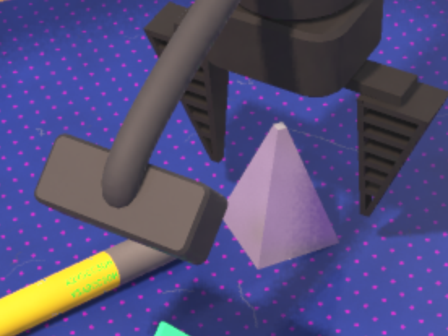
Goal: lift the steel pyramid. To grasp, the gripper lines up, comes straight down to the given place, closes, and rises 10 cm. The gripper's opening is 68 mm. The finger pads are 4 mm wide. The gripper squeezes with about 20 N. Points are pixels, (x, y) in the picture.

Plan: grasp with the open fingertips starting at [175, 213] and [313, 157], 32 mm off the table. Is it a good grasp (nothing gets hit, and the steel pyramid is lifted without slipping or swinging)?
Yes.
